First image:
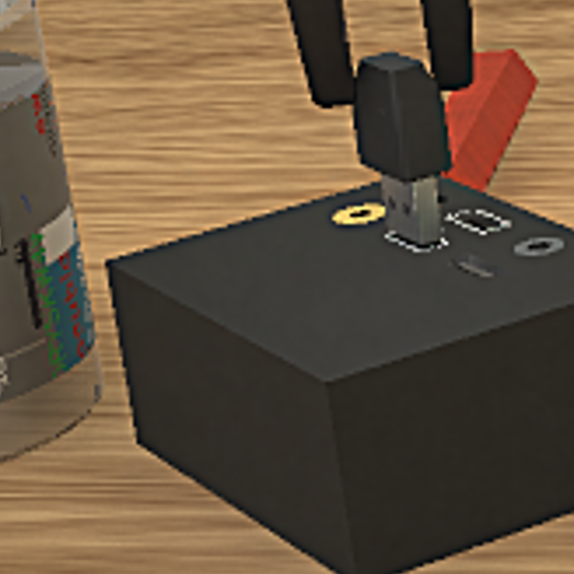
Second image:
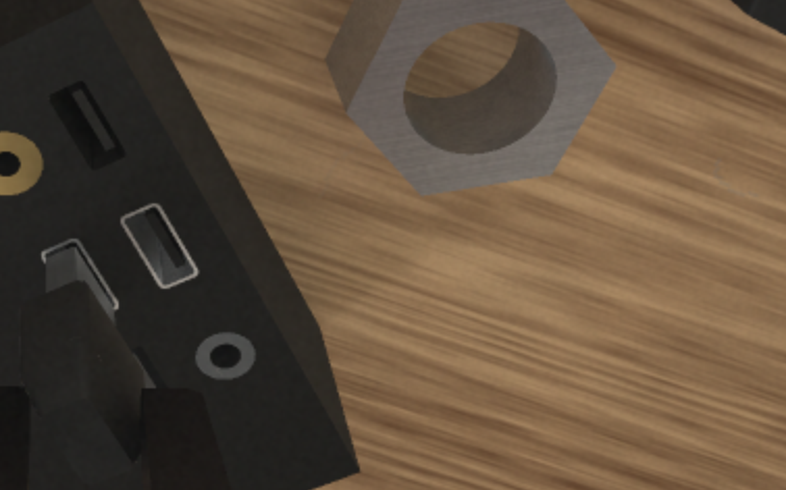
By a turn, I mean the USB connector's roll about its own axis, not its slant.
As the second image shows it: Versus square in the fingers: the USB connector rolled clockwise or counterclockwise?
Counterclockwise
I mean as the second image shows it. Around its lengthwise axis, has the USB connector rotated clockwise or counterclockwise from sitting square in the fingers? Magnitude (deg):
28° counterclockwise
